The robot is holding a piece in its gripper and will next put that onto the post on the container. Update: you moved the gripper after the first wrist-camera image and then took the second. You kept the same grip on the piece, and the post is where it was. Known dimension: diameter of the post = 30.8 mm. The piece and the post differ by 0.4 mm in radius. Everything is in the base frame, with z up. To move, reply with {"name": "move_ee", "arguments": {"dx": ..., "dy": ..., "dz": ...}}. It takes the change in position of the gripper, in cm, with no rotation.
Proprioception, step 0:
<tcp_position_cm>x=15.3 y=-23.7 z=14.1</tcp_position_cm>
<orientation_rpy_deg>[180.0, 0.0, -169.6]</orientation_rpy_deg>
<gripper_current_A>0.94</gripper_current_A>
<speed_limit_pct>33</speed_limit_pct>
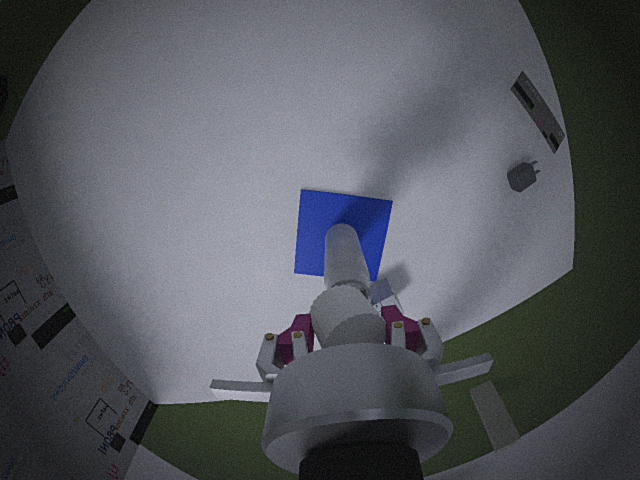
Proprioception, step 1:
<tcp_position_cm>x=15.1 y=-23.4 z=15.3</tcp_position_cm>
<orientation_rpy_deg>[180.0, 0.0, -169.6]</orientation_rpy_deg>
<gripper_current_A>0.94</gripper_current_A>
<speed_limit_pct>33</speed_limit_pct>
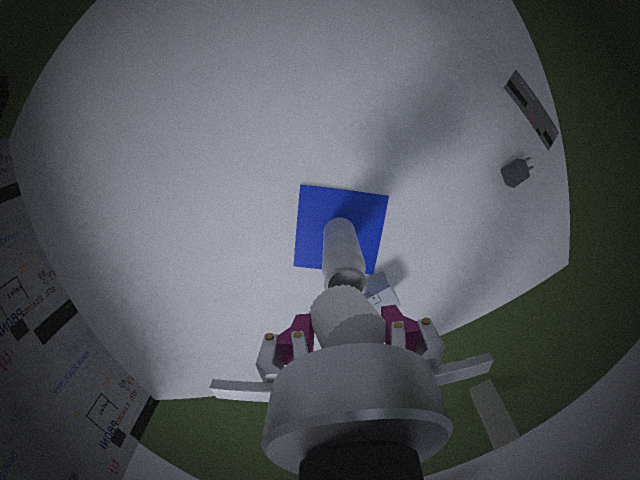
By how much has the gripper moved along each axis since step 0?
x=-0.2 y=0.3 z=1.2
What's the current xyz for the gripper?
x=15.1 y=-23.4 z=15.3
